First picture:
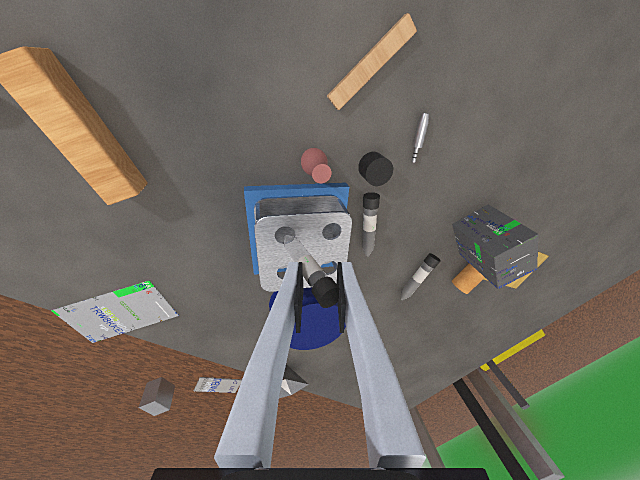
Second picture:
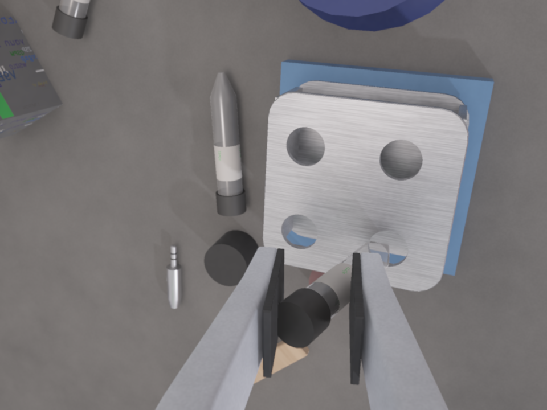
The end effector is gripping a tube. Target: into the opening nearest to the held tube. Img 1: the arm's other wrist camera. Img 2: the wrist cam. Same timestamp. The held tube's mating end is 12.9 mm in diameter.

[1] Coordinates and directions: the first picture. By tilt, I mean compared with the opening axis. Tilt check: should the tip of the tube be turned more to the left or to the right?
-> right
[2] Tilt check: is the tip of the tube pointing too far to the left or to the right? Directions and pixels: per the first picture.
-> left
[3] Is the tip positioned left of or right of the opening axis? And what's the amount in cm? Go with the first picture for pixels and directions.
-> right, 0.07 cm
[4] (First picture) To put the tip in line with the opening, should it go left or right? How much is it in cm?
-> left, 0.07 cm
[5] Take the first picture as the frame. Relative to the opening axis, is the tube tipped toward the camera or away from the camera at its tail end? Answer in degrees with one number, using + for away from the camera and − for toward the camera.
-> 3
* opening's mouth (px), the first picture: x=285, y=235
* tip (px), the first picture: x=286, y=236
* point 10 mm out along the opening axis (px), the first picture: x=286, y=242
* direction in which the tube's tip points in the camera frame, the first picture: [-0.46, -0.52, 0.72]
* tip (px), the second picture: x=385, y=247
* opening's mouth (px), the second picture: x=387, y=248
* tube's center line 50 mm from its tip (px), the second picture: x=326, y=296
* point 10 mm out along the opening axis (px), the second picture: x=384, y=259
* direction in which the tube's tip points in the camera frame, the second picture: [0.57, -0.27, 0.78]
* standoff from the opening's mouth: 0.06 cm
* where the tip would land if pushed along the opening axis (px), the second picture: x=386, y=246
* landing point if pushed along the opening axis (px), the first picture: x=286, y=236
